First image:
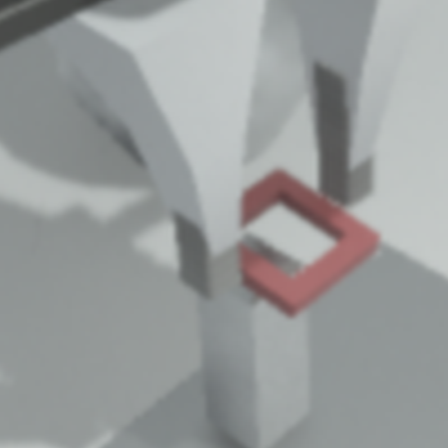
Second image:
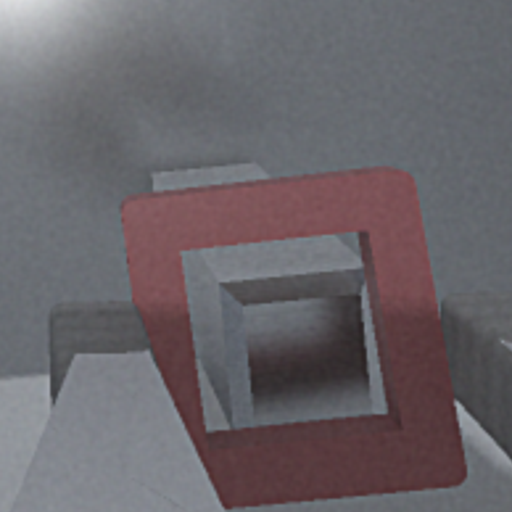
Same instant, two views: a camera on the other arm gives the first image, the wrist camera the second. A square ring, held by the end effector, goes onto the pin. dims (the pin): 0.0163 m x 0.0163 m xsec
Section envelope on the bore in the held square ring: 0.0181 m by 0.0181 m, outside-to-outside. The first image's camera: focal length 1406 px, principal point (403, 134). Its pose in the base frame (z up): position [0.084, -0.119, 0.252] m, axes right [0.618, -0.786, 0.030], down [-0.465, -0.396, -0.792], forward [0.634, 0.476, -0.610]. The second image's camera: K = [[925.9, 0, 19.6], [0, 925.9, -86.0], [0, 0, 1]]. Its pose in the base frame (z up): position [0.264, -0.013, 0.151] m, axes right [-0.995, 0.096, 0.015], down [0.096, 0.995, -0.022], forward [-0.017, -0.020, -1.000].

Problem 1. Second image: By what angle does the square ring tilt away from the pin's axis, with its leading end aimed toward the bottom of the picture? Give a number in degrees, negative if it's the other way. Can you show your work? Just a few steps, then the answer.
Leading end at (279, 326)
10 mm back along its center line: (303, 358)
If it were straight, that would be at (313, 373)
The difference has a component of 14.4 px toward the top of the picture
At about 11.3 px/mm, that's 14.4 / 11.3 = 1.3 mm
Its rear end leans asin(1.3 / 10) = 7° that way, so its leading end points toward the bottom of the picture
Answer: +7

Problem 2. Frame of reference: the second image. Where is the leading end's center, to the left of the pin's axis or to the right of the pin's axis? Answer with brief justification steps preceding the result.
Leading end at (279, 326), pin at (307, 359)
Gap along the axis ≈ 4.7 mm
Pushed straight on, it lands at (266, 307)
Its miss has a component of 40.9 px to the left
Scale that way ≈ 9.47 px/mm
Offset = 40.9 / 9.47 = 4.3 mm
Answer: left

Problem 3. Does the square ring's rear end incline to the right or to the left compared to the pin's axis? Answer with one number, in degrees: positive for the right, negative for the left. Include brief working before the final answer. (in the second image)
Leading end at (279, 326)
10 mm back along its center line: (303, 358)
If it were straight, that would be at (313, 373)
The difference has a component of 8.9 px to the left
At about 11.14 px/mm, that's 8.9 / 11.14 = 0.8 mm
Its rear end leans asin(0.8 / 10) = 5° that way, so its leading end points to the right
Answer: -5

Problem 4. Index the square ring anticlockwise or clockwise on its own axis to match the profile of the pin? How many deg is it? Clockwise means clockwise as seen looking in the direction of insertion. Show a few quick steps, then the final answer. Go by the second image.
Across its leading end, its midline runs from (137, 341) to (424, 310)
Matched to the pin, that would run from (136, 337) to (425, 314)
So it's rolled about 1° anticlockwise
Answer: clockwise, 1 degree

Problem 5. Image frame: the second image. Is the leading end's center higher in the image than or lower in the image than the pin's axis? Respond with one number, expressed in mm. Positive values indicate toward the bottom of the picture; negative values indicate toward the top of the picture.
-5.5

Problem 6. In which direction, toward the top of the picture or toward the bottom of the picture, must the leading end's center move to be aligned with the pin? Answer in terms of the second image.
down

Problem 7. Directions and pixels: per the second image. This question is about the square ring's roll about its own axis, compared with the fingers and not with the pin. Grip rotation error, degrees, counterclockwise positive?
+6°

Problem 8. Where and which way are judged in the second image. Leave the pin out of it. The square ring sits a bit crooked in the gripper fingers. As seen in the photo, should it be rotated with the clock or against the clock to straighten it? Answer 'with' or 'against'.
with
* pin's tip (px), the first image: (250, 261)
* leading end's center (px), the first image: (283, 247)
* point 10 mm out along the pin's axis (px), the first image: (248, 224)
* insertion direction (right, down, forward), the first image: [-0.03, 0.79, 0.61]
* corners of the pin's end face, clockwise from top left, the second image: (242, 305), (360, 293), (372, 413), (254, 425)
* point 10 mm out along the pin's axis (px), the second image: (342, 408)
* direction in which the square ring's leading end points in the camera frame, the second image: [0.07, 0.15, 0.99]
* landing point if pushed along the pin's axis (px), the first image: (284, 264)
